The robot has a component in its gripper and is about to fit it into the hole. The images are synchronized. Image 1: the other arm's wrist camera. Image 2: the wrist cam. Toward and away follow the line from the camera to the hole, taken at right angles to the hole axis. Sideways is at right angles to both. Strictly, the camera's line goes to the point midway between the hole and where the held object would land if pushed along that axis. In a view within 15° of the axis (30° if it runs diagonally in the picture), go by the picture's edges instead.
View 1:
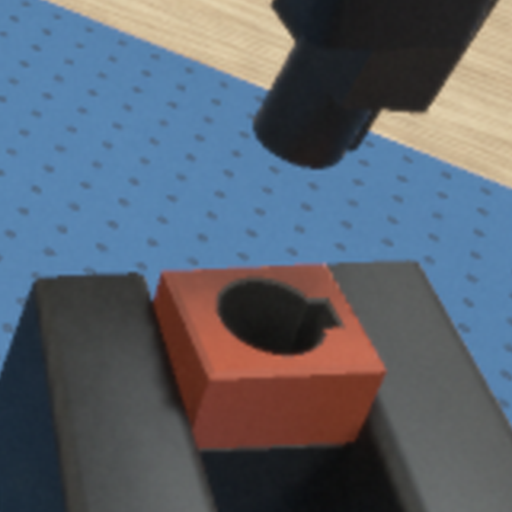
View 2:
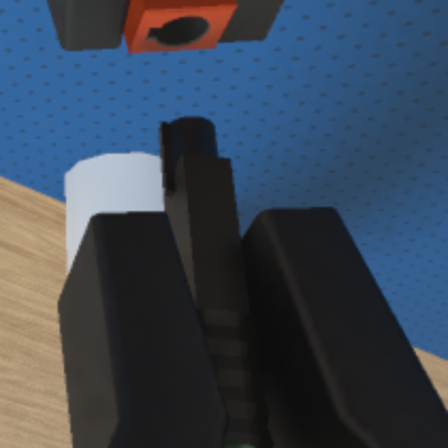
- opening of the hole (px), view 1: (270, 315)
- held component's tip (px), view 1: (295, 140)
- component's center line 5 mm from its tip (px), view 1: (329, 82)
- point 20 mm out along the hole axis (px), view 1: (353, 93)
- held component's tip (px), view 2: (190, 126)
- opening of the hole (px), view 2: (181, 31)
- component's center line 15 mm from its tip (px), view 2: (201, 232)
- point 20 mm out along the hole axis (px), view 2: (224, 164)
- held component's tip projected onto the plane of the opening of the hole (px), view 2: (167, 52)
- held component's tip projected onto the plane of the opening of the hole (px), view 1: (253, 263)
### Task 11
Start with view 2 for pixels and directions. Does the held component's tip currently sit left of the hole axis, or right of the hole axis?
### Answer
left
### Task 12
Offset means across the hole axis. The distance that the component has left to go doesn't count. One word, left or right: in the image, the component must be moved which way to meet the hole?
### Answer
right
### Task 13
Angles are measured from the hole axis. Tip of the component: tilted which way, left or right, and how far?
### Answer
9° to the right
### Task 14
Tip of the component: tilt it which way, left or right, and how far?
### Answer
9° to the left
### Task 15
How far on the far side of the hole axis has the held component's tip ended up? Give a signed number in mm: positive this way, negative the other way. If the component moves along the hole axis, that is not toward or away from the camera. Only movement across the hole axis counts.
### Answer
+4.2
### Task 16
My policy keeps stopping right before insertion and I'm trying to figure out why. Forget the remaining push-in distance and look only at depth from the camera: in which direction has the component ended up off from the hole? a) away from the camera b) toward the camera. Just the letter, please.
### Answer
a
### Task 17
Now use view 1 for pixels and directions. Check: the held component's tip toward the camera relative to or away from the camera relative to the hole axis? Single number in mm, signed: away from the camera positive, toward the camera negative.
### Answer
+4.4
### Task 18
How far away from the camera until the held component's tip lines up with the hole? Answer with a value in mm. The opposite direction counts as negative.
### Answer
-4.4
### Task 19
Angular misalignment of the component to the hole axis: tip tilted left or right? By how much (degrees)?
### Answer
left, 8°
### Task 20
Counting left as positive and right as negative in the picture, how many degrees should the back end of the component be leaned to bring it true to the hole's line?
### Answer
8°
